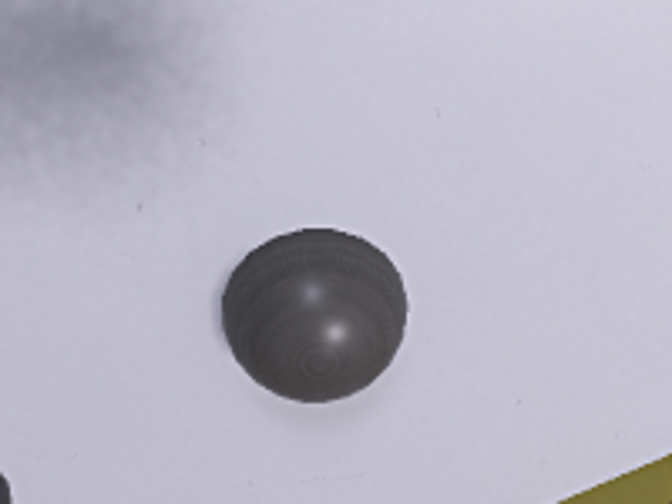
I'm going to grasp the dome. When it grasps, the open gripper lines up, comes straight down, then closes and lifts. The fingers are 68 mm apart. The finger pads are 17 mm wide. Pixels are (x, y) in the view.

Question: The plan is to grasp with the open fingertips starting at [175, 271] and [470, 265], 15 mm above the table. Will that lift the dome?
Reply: No
